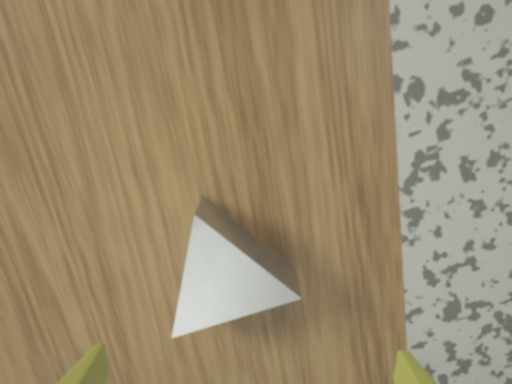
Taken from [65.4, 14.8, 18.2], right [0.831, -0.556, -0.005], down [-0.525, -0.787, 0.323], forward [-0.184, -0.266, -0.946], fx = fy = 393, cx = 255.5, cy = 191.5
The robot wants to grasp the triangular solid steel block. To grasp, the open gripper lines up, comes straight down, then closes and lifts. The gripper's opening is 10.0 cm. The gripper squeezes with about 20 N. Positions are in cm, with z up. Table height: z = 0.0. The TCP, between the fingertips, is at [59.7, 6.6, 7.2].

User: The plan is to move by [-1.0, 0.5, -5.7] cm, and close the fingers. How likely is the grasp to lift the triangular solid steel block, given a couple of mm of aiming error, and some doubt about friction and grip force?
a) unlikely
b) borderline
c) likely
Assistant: b

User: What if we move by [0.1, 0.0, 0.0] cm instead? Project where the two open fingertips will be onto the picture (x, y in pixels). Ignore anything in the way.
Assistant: [108, 357] and [397, 363]

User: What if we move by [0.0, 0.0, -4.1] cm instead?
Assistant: [140, 291] and [364, 295]
